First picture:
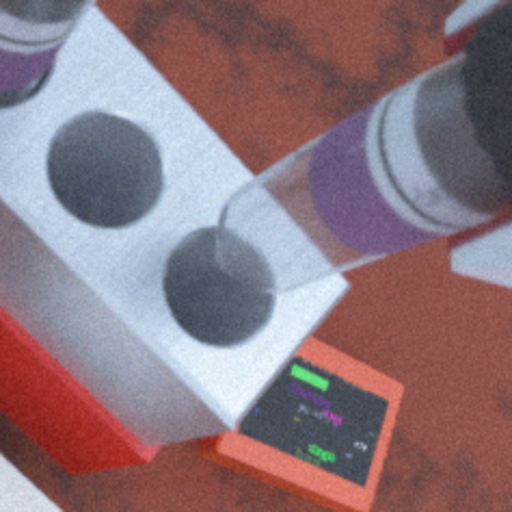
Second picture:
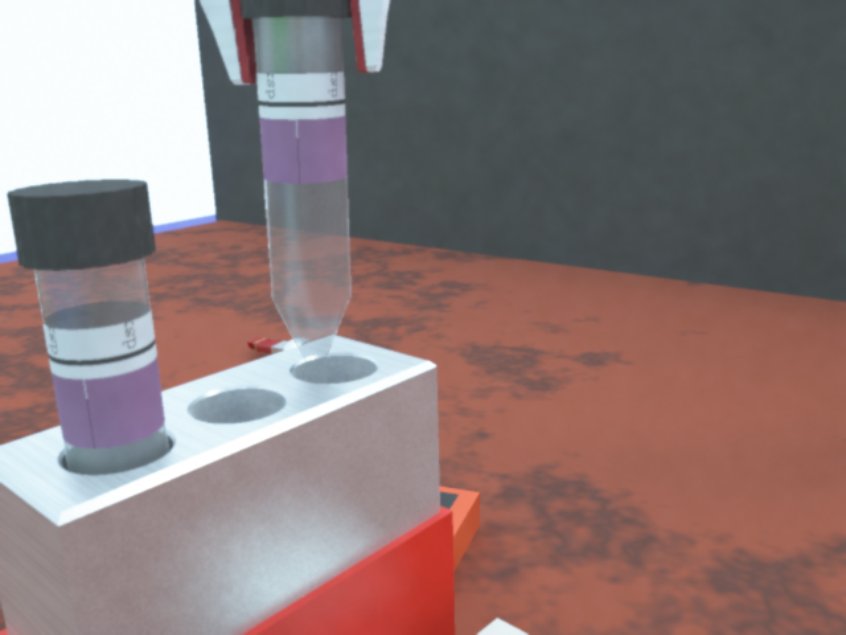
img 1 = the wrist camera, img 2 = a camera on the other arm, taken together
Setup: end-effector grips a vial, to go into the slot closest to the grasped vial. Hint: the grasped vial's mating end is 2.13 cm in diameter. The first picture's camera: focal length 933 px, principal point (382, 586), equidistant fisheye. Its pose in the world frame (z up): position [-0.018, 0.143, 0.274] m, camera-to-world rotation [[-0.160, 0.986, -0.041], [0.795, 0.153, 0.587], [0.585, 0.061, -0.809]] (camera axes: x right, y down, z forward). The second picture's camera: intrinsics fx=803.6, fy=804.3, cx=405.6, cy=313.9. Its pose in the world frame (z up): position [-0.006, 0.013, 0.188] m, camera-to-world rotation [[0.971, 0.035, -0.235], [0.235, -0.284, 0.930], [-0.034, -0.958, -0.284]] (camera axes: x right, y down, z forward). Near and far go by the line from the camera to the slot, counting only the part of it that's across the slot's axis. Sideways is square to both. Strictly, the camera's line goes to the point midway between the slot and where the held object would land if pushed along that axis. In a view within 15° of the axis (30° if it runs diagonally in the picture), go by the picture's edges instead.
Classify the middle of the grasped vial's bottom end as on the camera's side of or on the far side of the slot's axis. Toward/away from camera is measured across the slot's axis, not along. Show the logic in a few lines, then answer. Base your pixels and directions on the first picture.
The first picture: tip at (228, 258), slot at (221, 286)
The second picture: tip at (315, 362), slot at (334, 367)
Let g be the gap along the axis, d the offset away from the first picture's camera, and s the offset downward in the first picture
s ≈ -4.3 mm
In the first picture it looks 3.6 mm out along the axis: 0.49 g + 0.87 d + 0.02 s = 3.6
In the second picture it looks 1.8 mm out along the axis: 0.94 g + 0.32 d + 0.13 s = 1.8
Solving: g = 1.3 mm, d = 3.5 mm
Final answer: far side

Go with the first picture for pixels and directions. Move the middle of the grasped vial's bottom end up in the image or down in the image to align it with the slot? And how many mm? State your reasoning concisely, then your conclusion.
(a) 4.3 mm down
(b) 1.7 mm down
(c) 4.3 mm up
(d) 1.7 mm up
Tip at (228, 258), slot at (221, 286)
Gap along the axis ≈ 1.4 mm
Pushed straight in, it lands at (224, 260)
Its miss has a component of 21.8 px up in the image
Scale that way ≈ 5.02 px/mm
Offset = 21.8 / 5.02 = 4.3 mm
Final answer: a

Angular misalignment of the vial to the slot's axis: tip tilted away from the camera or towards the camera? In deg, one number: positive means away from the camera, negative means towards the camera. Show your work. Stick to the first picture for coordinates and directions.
If it were straight, the vial would be seen about 30° from end-on
It's seen about 27° from end-on
Its rear end leans 30 - 27 = 3° towards the camera, so its tip points away from the camera
Final answer: 3

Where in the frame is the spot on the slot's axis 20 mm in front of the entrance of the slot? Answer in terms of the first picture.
(270, 263)

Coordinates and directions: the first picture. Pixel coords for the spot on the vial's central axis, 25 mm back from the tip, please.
(287, 227)

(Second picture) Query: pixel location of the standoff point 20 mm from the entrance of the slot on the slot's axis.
(330, 297)

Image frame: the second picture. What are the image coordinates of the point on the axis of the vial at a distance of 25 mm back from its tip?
(310, 275)

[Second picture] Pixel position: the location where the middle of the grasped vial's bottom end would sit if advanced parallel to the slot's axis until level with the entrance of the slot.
(315, 366)
